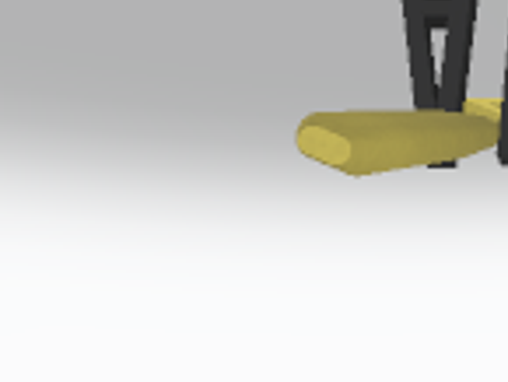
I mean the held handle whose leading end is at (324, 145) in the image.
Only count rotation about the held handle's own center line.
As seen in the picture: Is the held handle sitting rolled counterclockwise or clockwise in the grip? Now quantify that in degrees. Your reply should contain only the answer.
Clockwise, 22 degrees

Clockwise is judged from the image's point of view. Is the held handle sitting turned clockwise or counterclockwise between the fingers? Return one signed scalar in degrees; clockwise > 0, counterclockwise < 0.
22

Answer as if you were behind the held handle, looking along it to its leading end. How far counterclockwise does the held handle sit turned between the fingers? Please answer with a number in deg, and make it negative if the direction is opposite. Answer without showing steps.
22
